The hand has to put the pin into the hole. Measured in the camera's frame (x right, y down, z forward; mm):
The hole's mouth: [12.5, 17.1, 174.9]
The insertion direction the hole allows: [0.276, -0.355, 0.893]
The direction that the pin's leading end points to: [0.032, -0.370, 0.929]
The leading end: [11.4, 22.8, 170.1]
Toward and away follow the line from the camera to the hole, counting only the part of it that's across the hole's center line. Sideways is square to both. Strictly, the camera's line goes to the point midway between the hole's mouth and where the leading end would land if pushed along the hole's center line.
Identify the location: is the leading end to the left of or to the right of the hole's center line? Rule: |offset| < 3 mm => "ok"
ok
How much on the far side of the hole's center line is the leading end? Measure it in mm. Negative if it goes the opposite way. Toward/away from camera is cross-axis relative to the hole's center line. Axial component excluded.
3.0
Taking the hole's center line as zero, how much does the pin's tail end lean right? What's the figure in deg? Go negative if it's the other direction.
13
